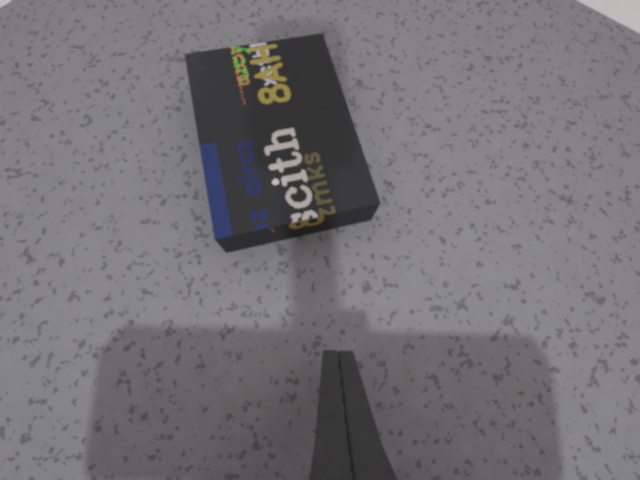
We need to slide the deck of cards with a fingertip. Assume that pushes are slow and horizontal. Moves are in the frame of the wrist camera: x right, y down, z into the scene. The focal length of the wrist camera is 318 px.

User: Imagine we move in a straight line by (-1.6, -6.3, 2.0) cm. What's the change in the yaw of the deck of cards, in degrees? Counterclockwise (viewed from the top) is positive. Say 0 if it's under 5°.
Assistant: 0

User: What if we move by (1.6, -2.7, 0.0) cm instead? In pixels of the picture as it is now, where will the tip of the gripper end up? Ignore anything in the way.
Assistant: (385, 286)
